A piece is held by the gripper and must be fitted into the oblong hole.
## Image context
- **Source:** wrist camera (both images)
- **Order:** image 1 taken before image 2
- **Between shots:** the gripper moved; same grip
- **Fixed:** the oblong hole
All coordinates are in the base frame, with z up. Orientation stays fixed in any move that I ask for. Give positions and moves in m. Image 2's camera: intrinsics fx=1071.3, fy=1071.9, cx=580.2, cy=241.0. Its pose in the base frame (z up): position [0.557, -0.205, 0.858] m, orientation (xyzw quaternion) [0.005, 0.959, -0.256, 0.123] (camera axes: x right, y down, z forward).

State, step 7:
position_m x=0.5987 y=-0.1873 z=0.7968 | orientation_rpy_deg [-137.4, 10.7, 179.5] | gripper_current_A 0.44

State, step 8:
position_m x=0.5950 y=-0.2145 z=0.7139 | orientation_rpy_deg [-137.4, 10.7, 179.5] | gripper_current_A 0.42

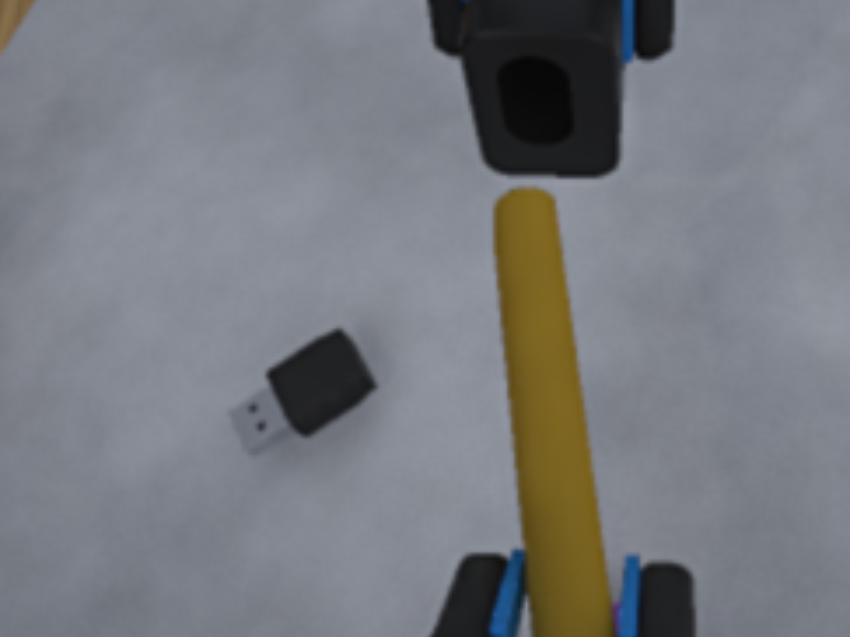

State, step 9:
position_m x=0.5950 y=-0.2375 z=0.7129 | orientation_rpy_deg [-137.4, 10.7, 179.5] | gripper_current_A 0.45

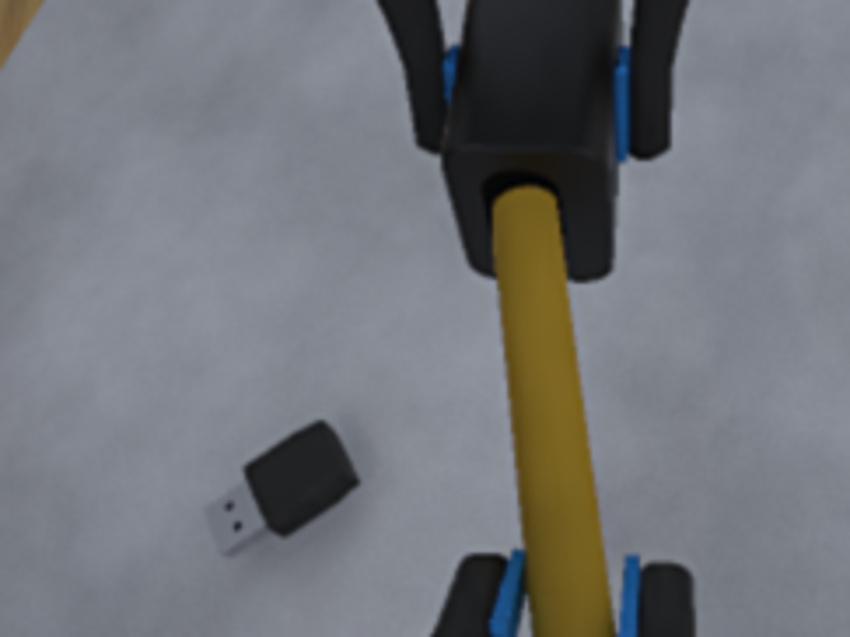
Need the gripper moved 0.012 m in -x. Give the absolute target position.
x=0.5830 y=-0.2375 z=0.7129
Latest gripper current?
0.45 A
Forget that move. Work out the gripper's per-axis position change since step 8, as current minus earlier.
x=0.0000 y=-0.0230 z=-0.0010
